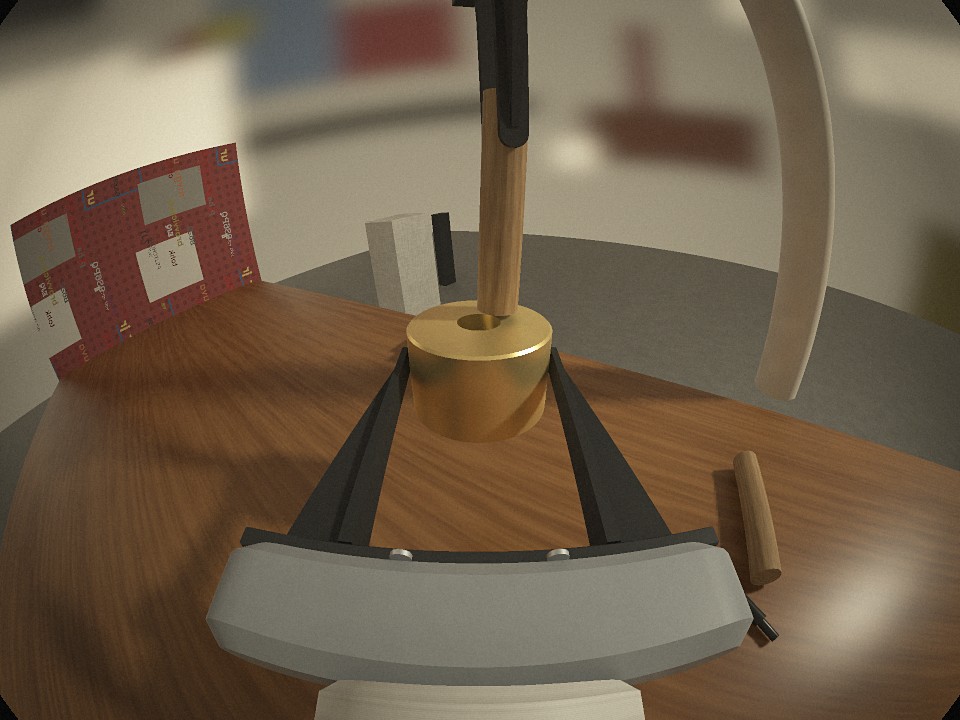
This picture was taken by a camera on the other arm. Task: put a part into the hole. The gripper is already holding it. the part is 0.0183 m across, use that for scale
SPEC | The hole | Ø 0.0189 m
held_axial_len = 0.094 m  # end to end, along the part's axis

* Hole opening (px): (478, 321)
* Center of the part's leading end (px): (497, 308)
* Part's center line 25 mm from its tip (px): (499, 254)
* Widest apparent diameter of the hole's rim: 44 px
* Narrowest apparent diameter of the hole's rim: 17 px
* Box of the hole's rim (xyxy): [457, 314, 500, 330]
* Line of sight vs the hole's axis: 67°
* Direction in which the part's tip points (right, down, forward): [-0.03, 0.87, 0.50]
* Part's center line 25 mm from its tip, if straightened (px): (498, 253)
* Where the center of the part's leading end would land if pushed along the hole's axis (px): (497, 314)
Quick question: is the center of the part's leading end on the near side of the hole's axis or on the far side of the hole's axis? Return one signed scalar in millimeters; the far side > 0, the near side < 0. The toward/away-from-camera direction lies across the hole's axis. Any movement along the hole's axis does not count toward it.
9.1
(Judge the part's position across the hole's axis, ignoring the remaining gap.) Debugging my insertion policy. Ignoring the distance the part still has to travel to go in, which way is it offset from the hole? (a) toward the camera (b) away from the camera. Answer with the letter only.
b
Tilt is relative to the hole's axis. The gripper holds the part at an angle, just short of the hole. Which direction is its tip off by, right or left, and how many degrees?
Left, 2 degrees
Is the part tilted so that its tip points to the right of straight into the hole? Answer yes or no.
no
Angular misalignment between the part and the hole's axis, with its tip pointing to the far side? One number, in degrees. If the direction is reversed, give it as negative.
1
